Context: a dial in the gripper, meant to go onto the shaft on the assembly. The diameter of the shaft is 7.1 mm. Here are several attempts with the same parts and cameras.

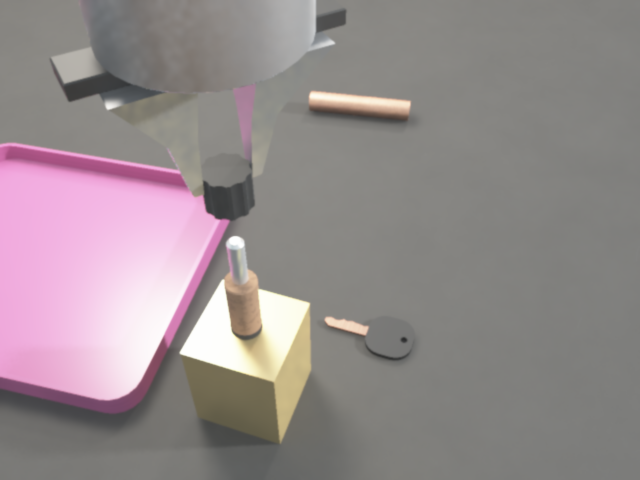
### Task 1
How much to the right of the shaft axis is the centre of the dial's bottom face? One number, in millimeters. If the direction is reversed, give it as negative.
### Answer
0.0

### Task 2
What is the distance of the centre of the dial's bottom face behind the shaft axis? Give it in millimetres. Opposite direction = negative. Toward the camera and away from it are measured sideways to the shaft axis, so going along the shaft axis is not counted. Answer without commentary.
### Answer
0.0

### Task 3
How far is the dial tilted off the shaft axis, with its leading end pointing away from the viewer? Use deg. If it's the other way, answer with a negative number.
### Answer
0.0

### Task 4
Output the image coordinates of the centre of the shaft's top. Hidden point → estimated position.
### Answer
(234, 240)

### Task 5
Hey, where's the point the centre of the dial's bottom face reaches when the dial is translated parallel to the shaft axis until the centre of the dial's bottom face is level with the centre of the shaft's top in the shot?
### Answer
(234, 240)

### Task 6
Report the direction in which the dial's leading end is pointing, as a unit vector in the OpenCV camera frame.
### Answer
[0.00, 0.69, 0.73]

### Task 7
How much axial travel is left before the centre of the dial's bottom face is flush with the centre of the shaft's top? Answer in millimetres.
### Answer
20.6 mm

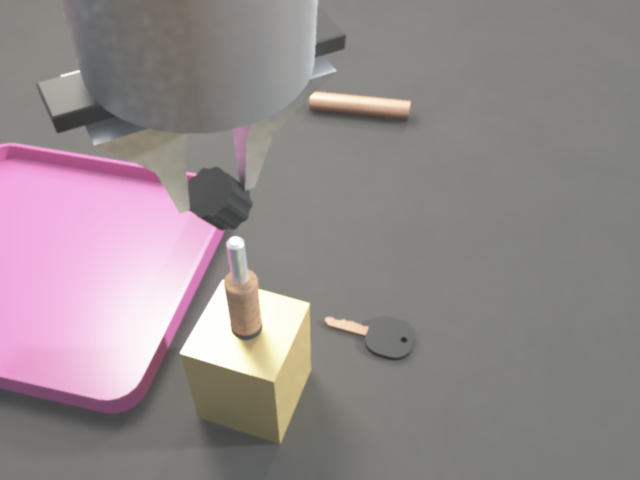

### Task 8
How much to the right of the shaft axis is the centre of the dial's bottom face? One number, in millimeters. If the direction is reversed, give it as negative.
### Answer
-0.3

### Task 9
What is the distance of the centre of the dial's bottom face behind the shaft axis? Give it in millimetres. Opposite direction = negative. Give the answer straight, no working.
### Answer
-2.2

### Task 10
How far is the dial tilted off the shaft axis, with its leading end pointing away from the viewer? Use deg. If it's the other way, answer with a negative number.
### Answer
+23.3

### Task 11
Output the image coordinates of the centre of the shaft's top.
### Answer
(234, 240)

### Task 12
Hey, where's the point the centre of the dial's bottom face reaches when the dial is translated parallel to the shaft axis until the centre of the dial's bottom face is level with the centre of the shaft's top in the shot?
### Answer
(234, 244)

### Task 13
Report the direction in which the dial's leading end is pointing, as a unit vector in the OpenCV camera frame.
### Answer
[0.32, 0.27, 0.91]

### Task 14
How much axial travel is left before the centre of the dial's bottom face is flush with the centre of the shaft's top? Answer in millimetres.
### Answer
21.1 mm
